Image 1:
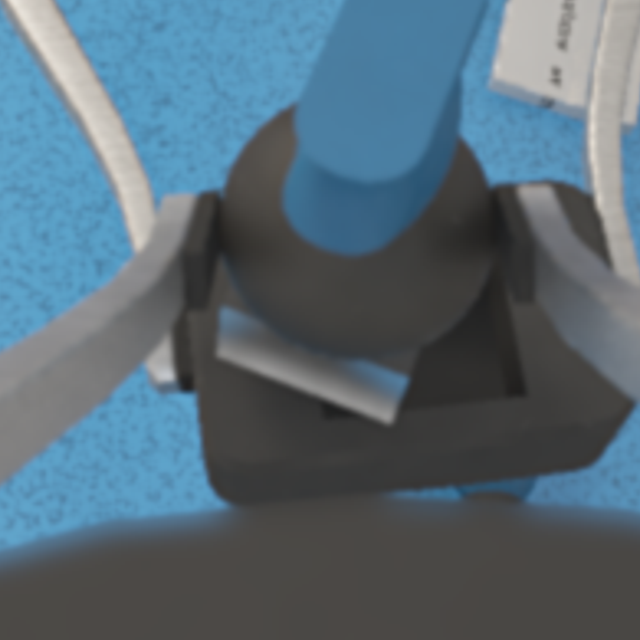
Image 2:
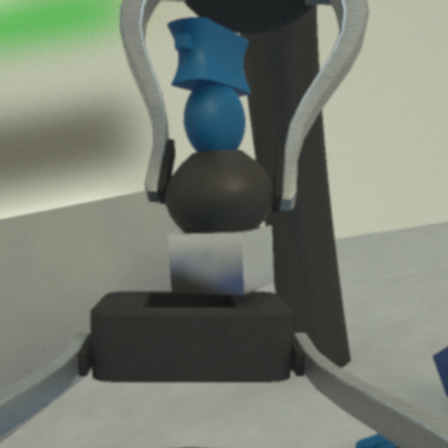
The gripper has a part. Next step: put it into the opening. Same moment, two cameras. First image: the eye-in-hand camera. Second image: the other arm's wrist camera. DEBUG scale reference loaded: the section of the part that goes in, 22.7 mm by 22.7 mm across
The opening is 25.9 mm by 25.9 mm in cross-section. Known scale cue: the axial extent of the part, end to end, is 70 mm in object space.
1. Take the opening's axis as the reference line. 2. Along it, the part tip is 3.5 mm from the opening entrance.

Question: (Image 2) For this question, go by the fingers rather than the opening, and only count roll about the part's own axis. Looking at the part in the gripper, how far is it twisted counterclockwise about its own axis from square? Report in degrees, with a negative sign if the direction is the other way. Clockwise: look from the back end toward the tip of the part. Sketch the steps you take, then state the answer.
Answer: Across its tip, its midline runs from x=191, y=287 to x=258, y=289
Square in the fingers, that would run from x=187, y=289 to x=260, y=286
So it's rolled about 21° clockwise
So: -21
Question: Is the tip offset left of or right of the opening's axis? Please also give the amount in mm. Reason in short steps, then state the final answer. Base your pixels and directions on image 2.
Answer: Tip at x=223, y=288, opening at x=190, y=299
Gap along the axis ≈ 3.5 mm
Pushed straight in, it lands at x=223, y=299
Its miss has a component of 33.6 px right
Scale that way ≈ 3.38 px/mm
Offset = 33.6 / 3.38 = 9.9 mm
So: 9.9 mm right
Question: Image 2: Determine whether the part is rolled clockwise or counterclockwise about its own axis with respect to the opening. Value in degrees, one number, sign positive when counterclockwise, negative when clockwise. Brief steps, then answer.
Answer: Across its tip, its midline runs from x=191, y=287 to x=258, y=289
Matched to the opening, that would run from x=187, y=290 to x=260, y=285
So it's rolled about 28° clockwise
So: -28
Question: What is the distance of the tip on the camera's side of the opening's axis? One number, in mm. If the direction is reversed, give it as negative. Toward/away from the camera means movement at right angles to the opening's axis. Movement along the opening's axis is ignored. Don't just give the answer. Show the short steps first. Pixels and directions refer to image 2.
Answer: Image 2: tip at x=223, y=288, opening at x=190, y=299
Image 1: tip at x=335, y=312, opening at x=410, y=311
Let g be the gap along the axis, d the offset away from image 2's camera, and s the offset to the right in image 2
s ≈ 9.9 mm
In image 2 it looks 3.5 mm out along the axis: 0.99 g + 0.17 d = 3.5
In image 1 it looks -2.2 mm out along the axis: 0.36 g - 0.88 d - 0.3 s = -2.2
Solving: g = 3.4 mm, d = 0.5 mm
So: -0.5
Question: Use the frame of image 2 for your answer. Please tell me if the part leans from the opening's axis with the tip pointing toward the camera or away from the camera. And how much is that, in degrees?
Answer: 1 degree away
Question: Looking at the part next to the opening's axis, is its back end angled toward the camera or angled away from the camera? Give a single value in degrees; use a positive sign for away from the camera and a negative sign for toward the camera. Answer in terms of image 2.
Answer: -1
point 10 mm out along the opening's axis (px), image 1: x=416, y=282
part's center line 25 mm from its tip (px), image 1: x=356, y=228
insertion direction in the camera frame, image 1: [-0.04, 0.45, 0.89]
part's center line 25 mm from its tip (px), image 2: x=219, y=202
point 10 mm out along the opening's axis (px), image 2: x=190, y=266
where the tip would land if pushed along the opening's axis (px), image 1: x=334, y=322
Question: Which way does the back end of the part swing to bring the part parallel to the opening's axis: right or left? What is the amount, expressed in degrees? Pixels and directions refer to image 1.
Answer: 3 degrees left
